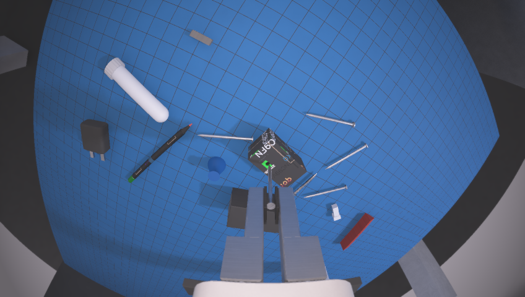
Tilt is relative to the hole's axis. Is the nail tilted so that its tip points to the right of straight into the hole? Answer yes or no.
yes

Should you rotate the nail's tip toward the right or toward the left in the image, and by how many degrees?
Toward the left, 4°

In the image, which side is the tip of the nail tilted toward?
Right

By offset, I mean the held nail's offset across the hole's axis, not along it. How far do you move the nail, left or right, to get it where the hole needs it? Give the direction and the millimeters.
2 mm left
